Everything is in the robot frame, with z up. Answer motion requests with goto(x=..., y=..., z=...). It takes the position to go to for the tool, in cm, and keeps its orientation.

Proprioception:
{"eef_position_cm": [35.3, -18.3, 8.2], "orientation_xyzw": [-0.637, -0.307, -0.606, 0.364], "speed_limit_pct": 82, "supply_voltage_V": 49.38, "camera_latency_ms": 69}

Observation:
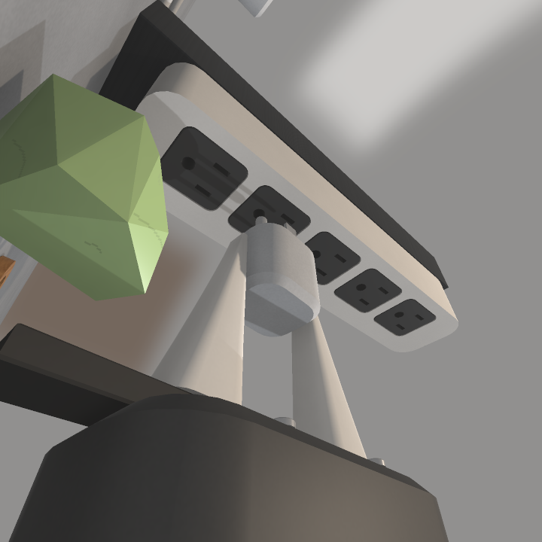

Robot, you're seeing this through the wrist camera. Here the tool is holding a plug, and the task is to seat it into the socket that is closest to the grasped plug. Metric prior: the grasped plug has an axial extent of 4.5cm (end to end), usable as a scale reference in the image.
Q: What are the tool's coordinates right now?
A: [35.3, -18.3, 8.2]
